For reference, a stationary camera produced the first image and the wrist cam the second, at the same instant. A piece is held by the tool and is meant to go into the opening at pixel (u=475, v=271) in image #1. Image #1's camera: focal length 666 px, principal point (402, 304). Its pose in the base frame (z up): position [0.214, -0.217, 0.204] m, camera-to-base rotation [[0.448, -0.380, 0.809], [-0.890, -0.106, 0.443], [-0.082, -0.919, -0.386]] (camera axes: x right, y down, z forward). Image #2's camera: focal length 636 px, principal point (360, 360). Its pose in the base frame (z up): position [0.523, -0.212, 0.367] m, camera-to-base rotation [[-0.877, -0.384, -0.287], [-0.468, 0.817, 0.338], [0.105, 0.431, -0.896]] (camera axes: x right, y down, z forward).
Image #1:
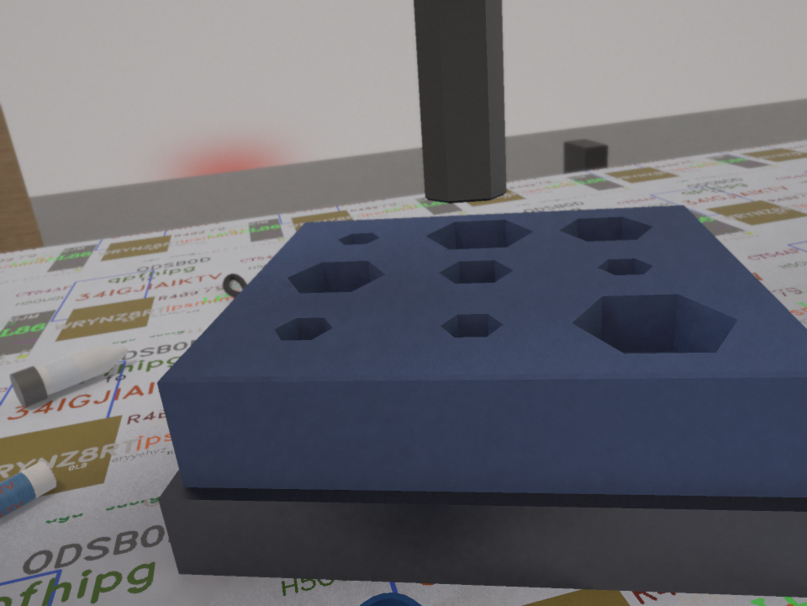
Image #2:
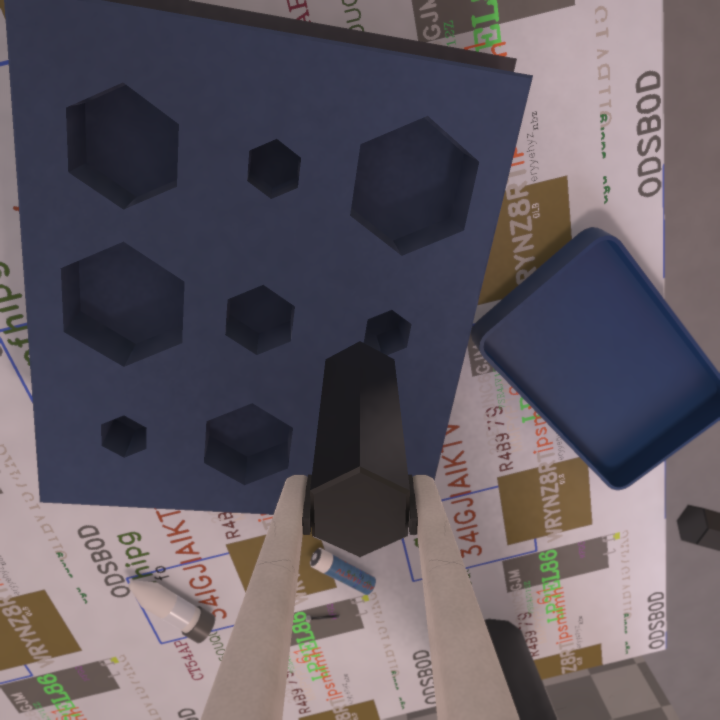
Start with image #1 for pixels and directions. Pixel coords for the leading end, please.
(465, 197)
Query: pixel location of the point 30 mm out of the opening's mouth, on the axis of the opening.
(473, 208)
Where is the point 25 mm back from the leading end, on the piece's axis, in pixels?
(463, 130)
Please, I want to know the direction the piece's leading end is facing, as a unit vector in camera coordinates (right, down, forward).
[0.07, 0.96, 0.29]
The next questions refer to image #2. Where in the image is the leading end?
(359, 376)
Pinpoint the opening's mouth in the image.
(259, 320)
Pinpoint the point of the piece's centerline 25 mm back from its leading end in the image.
(359, 406)
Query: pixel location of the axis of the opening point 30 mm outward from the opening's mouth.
(257, 348)
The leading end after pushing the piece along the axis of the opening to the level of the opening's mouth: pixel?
(349, 331)
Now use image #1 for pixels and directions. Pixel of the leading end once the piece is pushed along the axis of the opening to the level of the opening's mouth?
(471, 306)
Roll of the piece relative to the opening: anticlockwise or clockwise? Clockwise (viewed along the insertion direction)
anticlockwise
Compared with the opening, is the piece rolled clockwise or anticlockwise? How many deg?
anticlockwise, 9 deg
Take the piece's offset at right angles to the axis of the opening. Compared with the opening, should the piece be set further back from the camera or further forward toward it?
Further back
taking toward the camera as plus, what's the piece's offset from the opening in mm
+41 mm
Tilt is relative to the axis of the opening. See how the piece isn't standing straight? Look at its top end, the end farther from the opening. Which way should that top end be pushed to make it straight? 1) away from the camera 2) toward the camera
2
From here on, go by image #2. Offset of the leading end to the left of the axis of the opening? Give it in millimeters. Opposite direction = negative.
-41
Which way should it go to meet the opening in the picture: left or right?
Left
